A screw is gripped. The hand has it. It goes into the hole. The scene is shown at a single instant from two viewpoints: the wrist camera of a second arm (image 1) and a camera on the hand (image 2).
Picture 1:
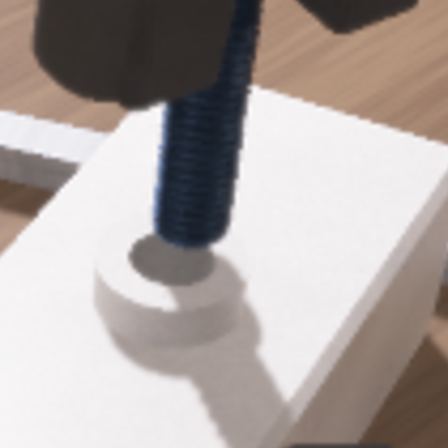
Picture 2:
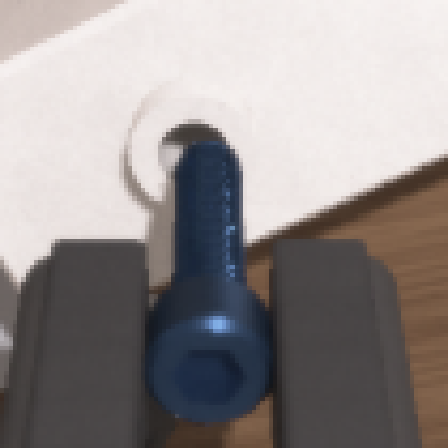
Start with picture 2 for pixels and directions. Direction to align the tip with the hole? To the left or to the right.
left
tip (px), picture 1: x=190, y=226
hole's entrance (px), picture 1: x=172, y=258
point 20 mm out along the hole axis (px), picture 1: x=191, y=96
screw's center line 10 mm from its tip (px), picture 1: x=200, y=146
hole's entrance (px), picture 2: x=193, y=154
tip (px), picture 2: x=209, y=168
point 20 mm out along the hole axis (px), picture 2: x=192, y=240
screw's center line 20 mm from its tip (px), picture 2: x=209, y=257
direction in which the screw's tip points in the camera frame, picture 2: [0.00, -0.48, 0.88]
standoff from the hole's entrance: 3.5 mm
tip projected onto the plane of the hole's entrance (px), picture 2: x=209, y=154
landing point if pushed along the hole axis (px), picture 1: x=186, y=252
